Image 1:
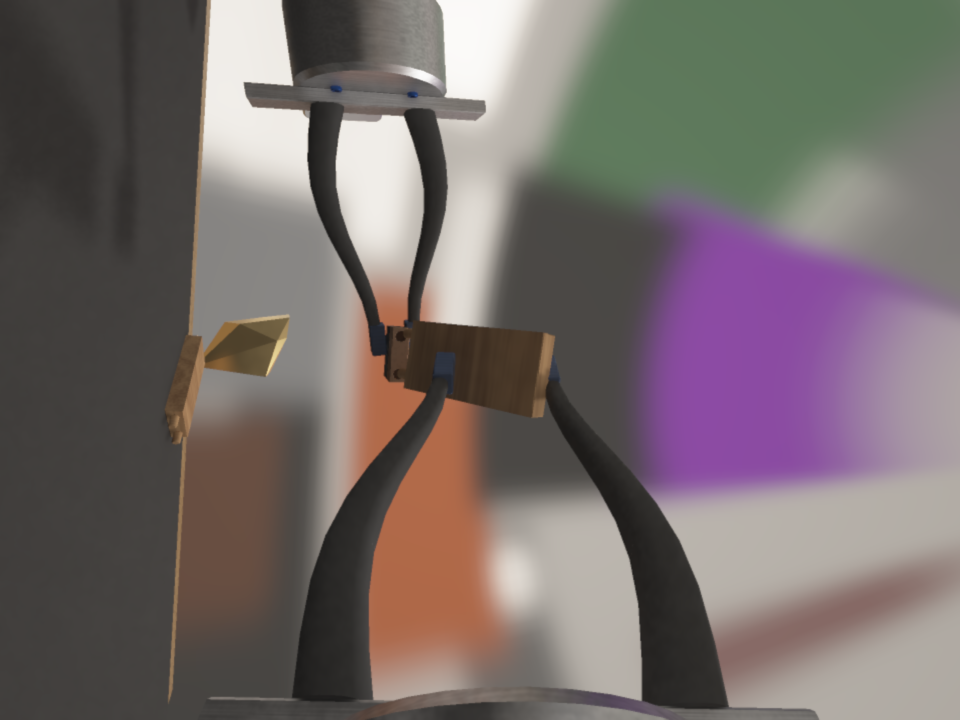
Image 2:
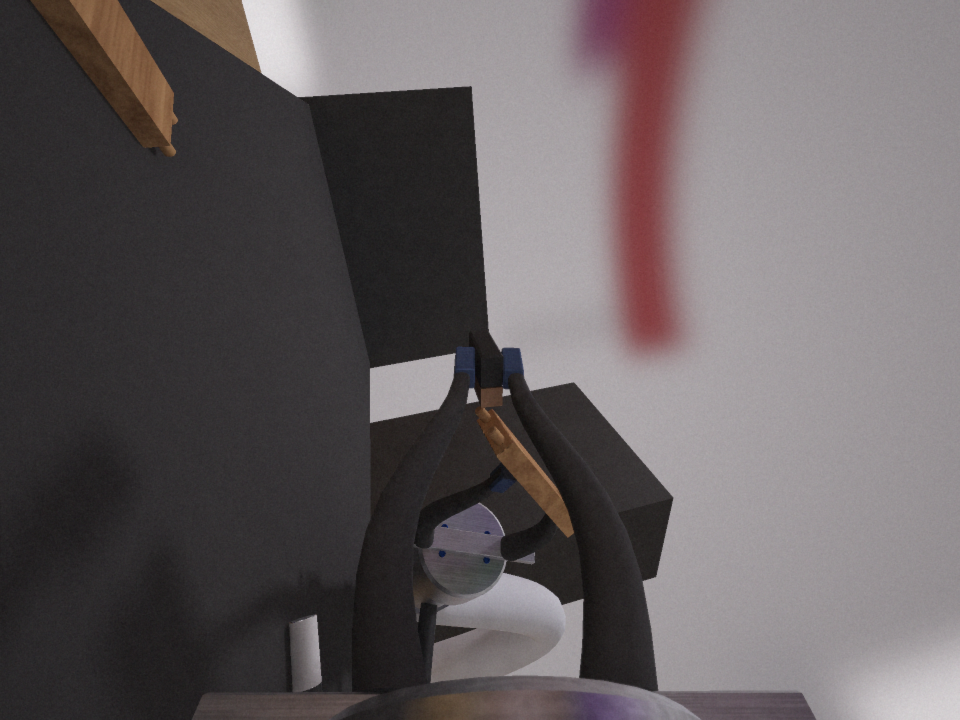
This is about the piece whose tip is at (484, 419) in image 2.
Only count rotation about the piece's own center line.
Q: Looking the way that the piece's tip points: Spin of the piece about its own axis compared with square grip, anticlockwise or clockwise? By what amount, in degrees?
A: clockwise, 12 degrees

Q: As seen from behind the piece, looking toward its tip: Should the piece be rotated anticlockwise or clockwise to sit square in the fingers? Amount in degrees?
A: anticlockwise, 12 degrees
